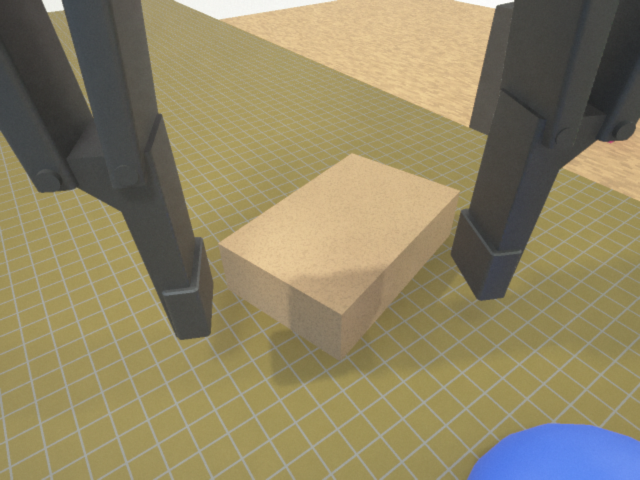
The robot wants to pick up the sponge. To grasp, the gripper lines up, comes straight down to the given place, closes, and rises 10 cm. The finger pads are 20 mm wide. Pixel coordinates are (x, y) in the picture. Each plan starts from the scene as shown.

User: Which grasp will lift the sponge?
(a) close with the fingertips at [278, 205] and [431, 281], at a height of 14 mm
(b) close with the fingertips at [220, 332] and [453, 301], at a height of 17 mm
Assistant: (a)

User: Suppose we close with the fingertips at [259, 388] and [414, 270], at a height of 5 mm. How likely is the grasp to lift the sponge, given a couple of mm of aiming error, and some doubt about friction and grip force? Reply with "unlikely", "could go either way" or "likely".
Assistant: unlikely

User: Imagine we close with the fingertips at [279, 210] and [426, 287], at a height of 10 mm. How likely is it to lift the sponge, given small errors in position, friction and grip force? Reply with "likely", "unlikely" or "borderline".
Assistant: likely

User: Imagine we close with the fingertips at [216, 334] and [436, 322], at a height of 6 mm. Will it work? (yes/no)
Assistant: no

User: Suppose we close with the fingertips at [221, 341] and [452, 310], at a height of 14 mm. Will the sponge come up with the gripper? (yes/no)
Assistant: no

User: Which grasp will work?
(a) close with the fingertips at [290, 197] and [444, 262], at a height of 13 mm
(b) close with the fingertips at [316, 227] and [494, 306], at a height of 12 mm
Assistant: (a)

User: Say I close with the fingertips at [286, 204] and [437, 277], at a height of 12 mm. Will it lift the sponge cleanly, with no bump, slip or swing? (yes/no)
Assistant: yes

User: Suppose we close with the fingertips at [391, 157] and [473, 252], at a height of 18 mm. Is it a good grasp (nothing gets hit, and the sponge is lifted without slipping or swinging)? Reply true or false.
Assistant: false

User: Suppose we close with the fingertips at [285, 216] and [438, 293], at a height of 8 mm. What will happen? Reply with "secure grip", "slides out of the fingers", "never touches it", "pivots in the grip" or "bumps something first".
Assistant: secure grip

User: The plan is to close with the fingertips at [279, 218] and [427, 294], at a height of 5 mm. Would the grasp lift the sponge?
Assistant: Yes.
